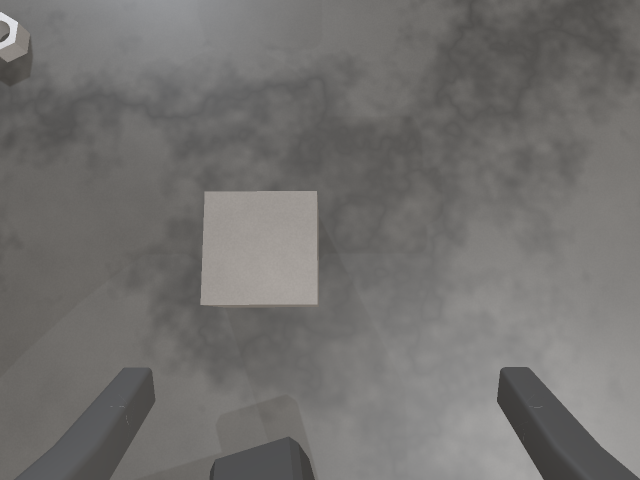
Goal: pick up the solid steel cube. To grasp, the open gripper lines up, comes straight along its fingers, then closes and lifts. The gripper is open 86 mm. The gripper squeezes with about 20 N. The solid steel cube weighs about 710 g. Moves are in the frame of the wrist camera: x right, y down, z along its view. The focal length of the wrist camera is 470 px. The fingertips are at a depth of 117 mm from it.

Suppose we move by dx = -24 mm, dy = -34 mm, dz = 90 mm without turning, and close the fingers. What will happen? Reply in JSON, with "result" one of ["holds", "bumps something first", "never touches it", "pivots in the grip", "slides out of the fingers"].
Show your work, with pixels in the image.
Open fingertips: (170, 246) and (365, 245)
Their height above the table: 22 mm
Way in: clear.
The fingers overlap it by 28 mm from their tips.
Width at the pads: 44 mm
Once gripped, the pads press on it head-on.
Weight: about 710 g
Center of mass: (266, 254)
The pads can hold that.
Answer: {"result": "holds"}
